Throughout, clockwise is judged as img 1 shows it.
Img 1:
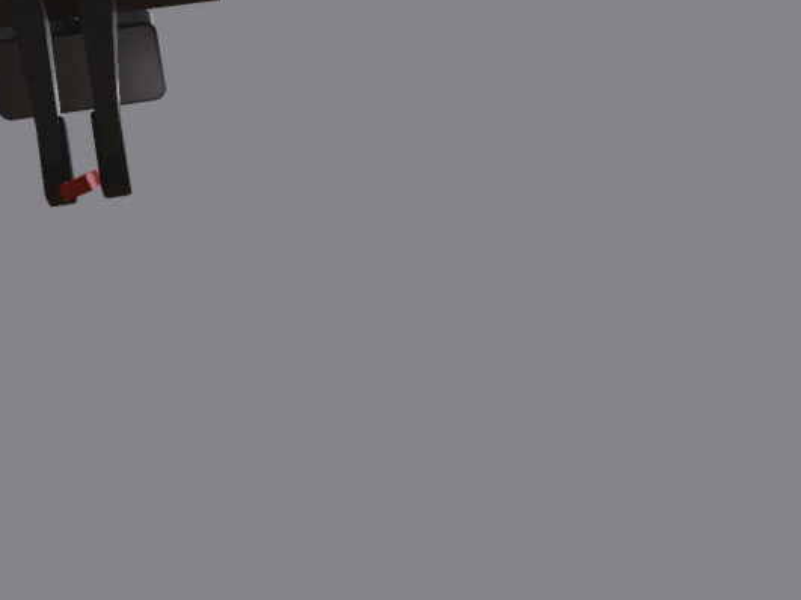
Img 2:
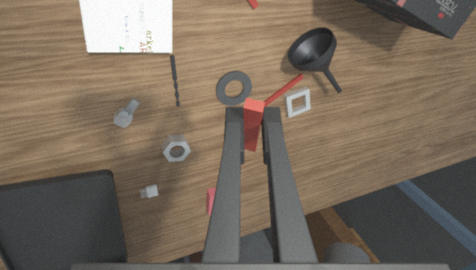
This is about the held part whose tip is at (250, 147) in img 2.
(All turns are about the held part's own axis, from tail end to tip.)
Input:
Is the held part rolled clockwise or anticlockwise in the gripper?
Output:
anticlockwise
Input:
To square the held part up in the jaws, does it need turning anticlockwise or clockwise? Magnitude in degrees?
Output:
14° clockwise
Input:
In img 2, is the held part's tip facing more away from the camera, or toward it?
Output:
away
